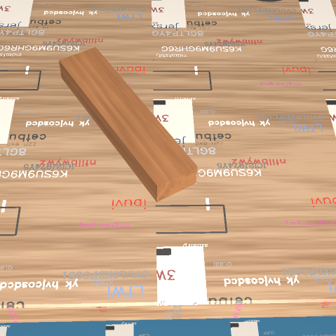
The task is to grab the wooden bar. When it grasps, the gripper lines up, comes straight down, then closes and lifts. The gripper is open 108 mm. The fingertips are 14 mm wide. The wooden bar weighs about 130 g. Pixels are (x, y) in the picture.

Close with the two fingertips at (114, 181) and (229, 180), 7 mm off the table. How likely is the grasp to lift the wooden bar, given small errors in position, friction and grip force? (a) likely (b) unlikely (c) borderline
c
